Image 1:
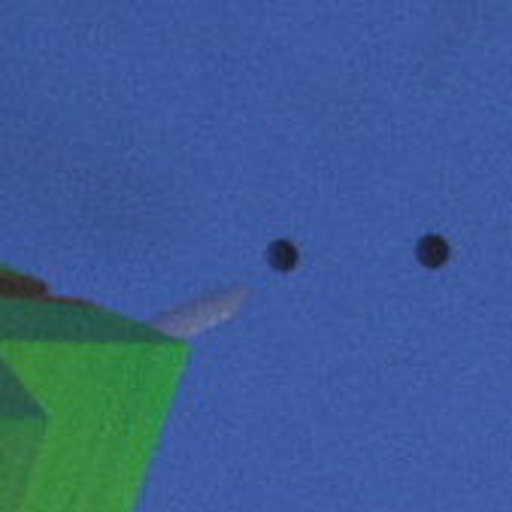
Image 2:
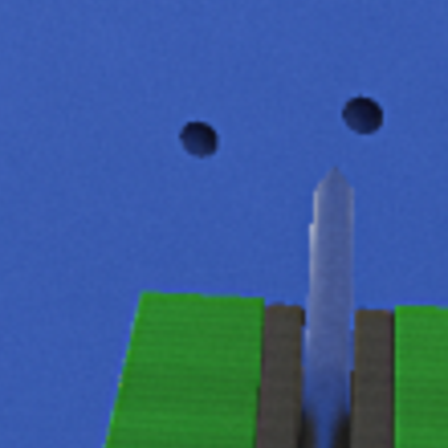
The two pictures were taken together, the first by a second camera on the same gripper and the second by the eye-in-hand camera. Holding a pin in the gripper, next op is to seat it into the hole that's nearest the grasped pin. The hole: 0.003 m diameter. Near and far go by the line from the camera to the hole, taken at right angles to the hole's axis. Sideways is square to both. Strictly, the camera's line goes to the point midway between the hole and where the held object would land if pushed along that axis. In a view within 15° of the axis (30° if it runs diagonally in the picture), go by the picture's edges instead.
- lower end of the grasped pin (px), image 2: [334, 168]
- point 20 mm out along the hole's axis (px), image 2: [282, 254]
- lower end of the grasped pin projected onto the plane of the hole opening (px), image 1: [277, 259]
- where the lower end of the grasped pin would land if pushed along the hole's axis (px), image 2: [367, 111]
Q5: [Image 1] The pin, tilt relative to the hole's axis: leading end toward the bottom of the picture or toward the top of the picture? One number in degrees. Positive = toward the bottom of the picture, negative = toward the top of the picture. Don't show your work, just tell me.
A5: 2
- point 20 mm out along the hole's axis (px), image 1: [208, 331]
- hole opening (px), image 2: [363, 115]
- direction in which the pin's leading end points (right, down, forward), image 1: [0.54, -0.29, 0.79]
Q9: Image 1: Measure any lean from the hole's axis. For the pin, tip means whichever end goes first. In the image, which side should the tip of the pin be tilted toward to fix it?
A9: Left
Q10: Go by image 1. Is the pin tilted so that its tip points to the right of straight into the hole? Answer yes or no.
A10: yes
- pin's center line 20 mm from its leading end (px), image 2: [328, 330]
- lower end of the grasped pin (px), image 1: [246, 290]
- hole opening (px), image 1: [281, 255]
